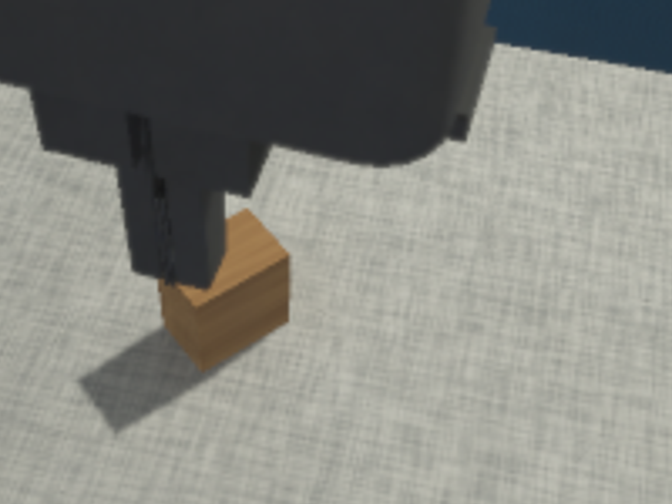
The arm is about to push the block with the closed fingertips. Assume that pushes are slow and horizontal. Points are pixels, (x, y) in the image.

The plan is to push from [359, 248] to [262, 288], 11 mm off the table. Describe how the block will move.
It slides along with almost no turn.
